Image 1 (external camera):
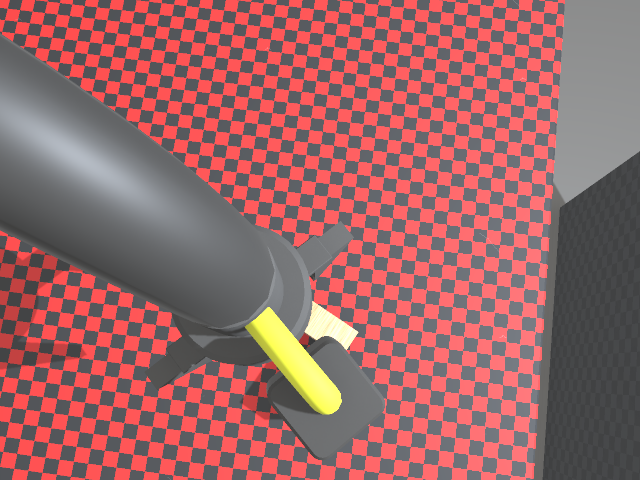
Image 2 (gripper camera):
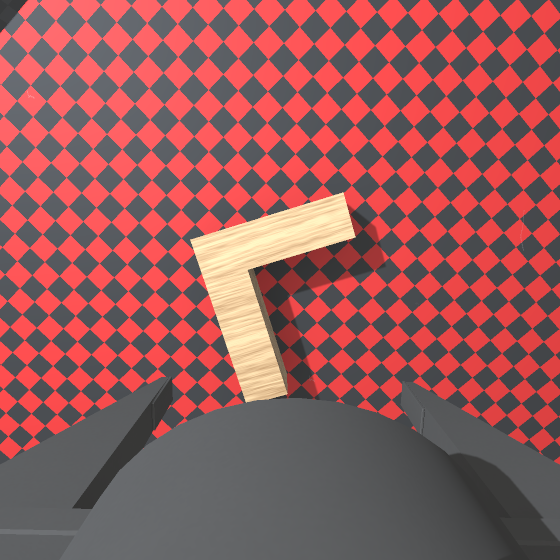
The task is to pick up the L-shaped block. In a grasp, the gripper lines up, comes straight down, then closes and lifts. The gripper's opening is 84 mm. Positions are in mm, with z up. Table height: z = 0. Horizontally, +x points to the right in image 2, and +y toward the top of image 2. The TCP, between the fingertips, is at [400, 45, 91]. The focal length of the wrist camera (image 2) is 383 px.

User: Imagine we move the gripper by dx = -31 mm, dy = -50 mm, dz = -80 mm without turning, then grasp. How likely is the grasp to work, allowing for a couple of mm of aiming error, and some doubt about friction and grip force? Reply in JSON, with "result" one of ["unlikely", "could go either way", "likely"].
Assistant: {"result": "unlikely"}

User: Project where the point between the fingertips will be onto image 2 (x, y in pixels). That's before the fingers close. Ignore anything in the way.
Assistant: [233, 408]

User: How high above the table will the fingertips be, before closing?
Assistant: 11 mm

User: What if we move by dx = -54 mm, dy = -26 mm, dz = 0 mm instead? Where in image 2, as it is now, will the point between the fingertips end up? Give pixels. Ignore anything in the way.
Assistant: [144, 454]

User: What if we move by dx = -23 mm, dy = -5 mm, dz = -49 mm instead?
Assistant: [239, 354]

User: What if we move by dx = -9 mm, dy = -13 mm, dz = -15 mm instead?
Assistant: [265, 403]

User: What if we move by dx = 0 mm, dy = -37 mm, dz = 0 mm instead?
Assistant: [286, 481]

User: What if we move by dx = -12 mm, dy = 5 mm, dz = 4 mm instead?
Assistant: [251, 381]

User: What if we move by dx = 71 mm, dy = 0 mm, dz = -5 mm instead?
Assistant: [475, 385]

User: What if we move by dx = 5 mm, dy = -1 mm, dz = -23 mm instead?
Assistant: [299, 369]

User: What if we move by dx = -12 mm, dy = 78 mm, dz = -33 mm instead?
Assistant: [257, 179]
